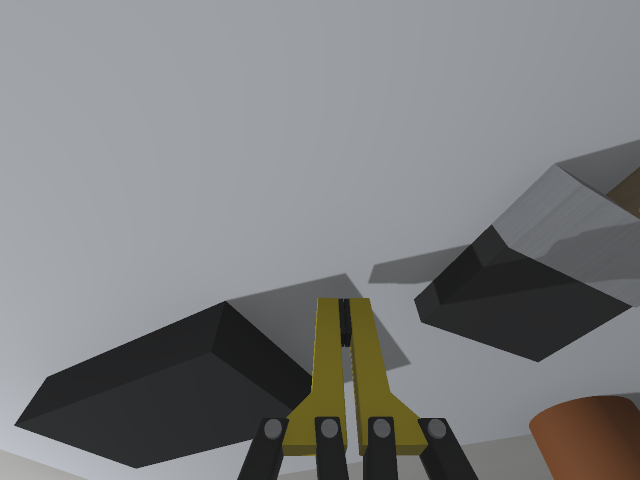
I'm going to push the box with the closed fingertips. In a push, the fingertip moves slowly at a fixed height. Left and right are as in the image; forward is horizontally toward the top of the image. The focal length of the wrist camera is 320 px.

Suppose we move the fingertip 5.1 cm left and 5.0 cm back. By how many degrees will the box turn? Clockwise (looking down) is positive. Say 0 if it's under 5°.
0

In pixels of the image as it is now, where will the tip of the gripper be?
(233, 374)

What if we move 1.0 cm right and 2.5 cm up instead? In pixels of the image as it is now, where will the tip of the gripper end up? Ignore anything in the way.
(376, 363)

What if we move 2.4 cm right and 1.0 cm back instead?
(400, 321)

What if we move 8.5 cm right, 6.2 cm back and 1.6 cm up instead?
(519, 416)

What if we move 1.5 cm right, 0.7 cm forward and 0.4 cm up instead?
(384, 301)

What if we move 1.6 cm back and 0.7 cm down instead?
(340, 317)

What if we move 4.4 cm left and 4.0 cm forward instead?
(207, 224)
